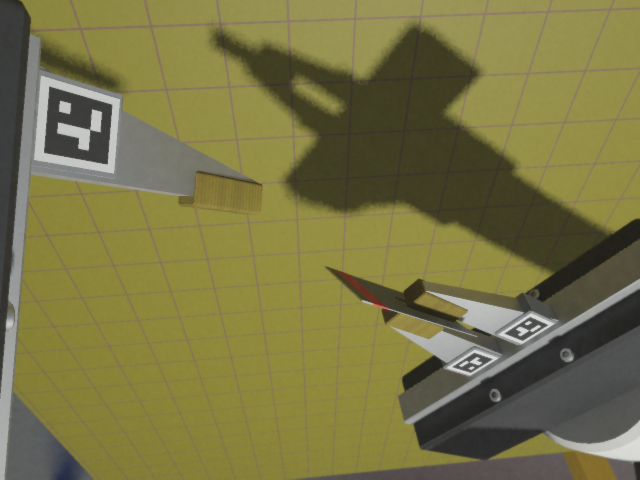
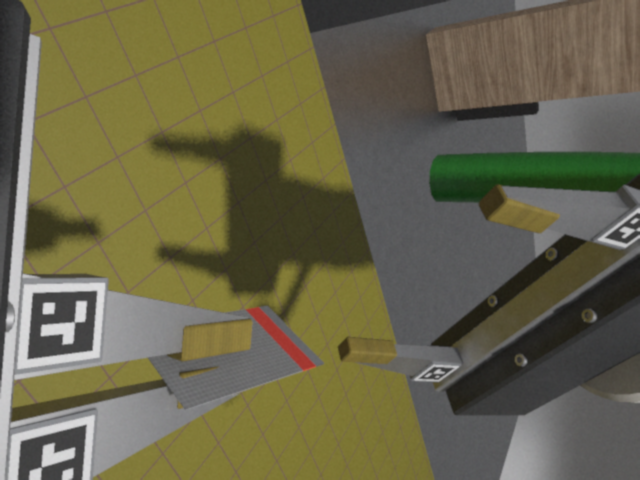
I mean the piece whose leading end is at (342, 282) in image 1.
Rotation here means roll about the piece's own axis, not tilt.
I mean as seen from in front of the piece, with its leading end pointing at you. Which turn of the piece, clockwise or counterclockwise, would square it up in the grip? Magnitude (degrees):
30° clockwise
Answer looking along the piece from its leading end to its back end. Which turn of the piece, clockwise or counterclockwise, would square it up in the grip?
Clockwise
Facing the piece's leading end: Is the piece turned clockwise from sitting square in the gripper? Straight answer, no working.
No
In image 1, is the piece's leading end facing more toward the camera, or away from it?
Toward
